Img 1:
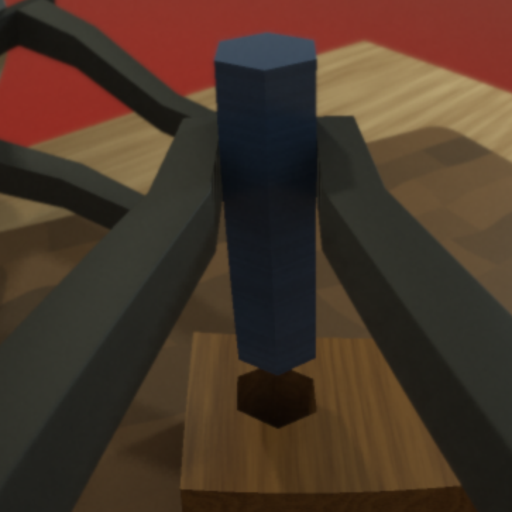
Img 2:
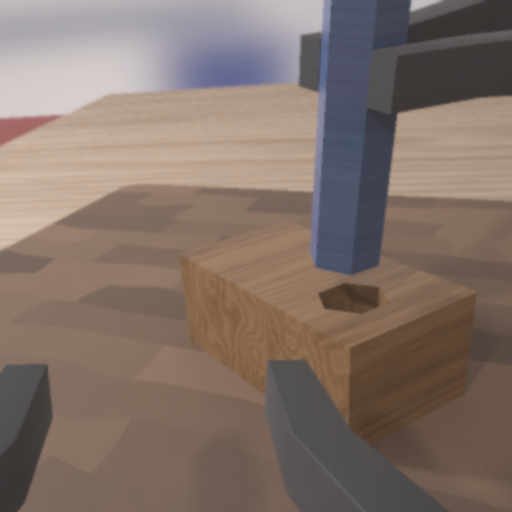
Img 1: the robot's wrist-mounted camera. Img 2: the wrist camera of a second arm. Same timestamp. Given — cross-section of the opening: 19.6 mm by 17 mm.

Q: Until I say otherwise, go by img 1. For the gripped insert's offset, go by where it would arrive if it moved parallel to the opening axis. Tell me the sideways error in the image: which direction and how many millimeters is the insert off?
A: Left, 0.9 mm
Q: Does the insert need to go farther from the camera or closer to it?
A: Closer to the camera, by 3.6 mm.
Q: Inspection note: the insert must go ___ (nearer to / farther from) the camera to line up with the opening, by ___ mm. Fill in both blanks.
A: Nearer to, 3.6 mm
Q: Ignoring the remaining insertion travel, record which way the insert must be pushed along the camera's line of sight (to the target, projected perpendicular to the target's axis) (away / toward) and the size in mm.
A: Toward, 3.6 mm
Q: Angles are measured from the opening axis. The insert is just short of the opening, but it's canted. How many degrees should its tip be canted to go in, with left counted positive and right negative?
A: +6.1°
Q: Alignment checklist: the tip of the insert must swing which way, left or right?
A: left
